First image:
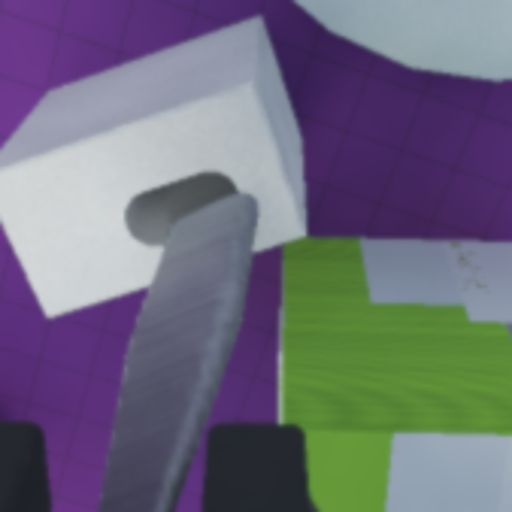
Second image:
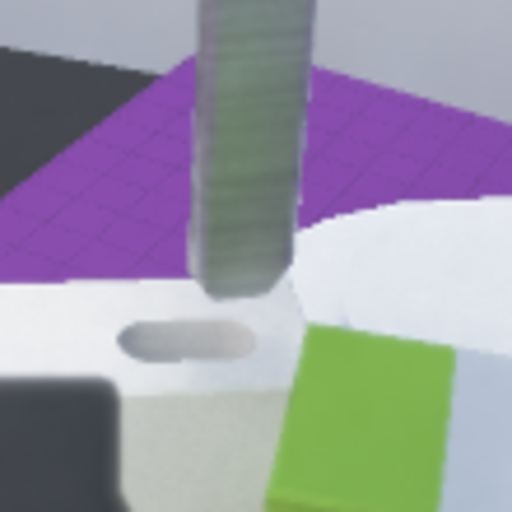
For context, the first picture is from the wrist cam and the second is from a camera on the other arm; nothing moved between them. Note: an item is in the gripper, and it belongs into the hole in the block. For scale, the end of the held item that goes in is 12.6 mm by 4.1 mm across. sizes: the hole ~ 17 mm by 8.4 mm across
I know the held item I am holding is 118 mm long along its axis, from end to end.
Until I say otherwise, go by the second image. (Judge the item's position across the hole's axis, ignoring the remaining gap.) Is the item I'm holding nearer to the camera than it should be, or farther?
It's farther than it should be.
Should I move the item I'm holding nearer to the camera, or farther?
I should move it nearer.
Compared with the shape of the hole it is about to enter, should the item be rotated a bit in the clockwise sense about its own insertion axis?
Yes
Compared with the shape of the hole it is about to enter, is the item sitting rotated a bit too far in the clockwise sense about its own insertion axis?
No
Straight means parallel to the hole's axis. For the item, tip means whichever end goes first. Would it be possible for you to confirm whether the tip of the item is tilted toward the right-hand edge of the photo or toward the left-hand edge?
It is tilted toward the right-hand edge.
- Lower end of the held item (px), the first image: [217, 210]
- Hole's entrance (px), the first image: [182, 209]
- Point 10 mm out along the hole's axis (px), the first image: [175, 234]
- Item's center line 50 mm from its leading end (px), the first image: [170, 384]
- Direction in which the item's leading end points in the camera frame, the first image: [0.05, -0.50, 0.87]
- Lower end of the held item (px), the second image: [239, 292]
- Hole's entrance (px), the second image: [187, 340]
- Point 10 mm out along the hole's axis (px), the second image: [193, 270]
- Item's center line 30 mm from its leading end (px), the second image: [254, 57]
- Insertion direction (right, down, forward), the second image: [-0.06, 0.79, 0.61]
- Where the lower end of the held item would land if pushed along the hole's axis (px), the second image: [234, 337]
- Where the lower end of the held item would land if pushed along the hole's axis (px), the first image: [219, 195]
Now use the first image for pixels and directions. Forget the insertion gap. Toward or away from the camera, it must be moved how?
Away from the camera
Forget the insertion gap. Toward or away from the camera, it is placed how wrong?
Too much toward the camera
